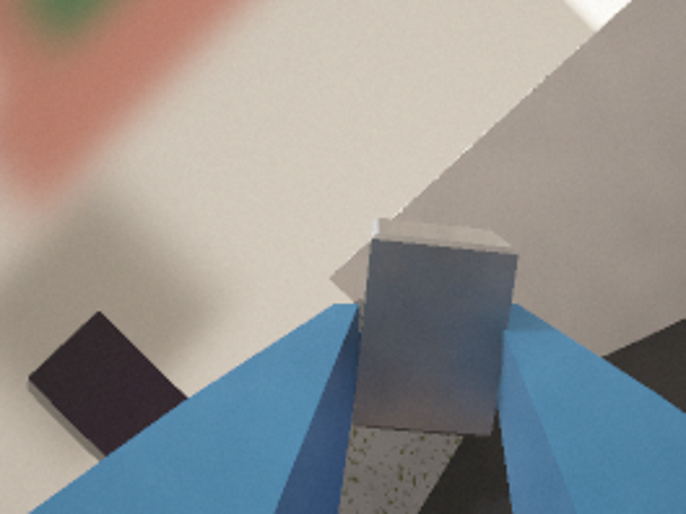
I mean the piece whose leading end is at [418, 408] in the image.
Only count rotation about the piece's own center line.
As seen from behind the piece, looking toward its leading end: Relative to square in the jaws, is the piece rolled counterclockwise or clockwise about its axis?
counterclockwise
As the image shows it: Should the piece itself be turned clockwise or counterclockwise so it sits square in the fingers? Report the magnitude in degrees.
clockwise, 3.6°
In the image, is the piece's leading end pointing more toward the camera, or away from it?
away
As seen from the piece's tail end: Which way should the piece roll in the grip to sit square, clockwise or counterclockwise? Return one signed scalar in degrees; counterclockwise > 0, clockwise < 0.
-3.6
